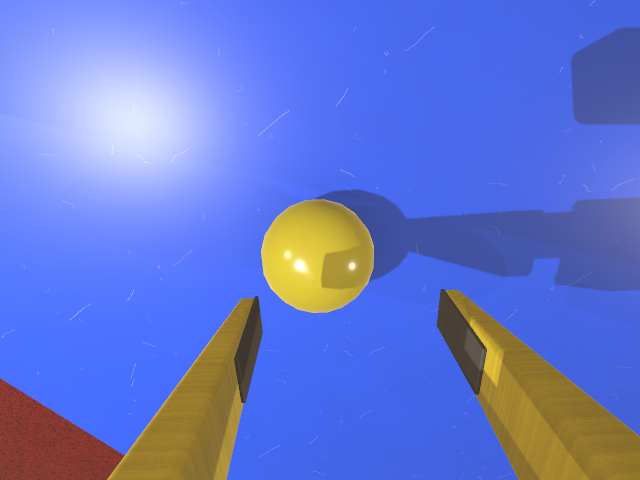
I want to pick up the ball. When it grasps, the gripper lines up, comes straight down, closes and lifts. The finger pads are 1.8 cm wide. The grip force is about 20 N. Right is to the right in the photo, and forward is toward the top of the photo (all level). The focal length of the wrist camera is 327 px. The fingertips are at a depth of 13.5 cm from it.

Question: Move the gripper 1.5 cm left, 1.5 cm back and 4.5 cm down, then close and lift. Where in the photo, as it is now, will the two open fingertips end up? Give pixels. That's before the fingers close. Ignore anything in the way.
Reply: [248, 291] and [379, 286]

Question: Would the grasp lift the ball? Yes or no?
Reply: No
